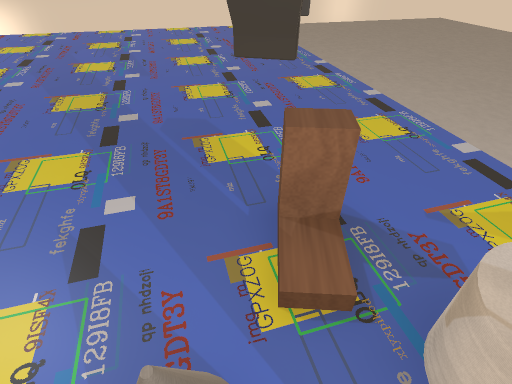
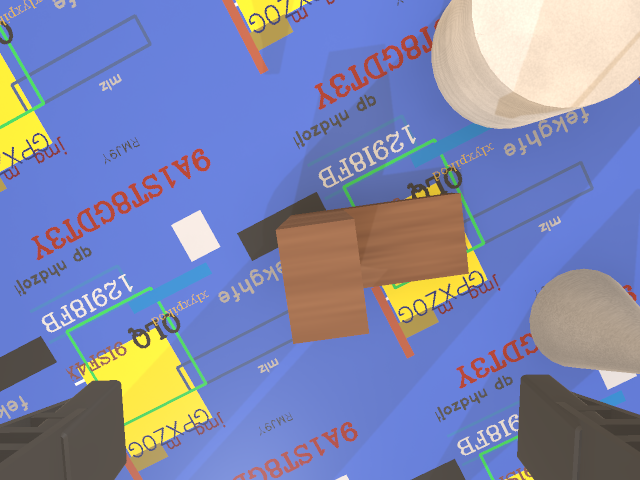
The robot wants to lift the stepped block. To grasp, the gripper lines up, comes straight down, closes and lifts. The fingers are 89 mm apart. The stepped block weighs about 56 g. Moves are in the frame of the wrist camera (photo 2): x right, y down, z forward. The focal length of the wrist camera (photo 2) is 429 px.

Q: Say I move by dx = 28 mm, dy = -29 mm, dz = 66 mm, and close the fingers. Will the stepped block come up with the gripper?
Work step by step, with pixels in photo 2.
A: Open fingertips: (277, 271) and (510, 268)
Their height above the table: 44 mm
Way in: clear.
The fingers overlap it by 29 mm from their tips.
Width at the pads: 24 mm
Once gripped, the pads press on it head-on.
Weight: about 56 g
Center of mass: (348, 255), 12 mm horizontally from the middle of where it's gripped
The pads can hold that.
Answer: Yes
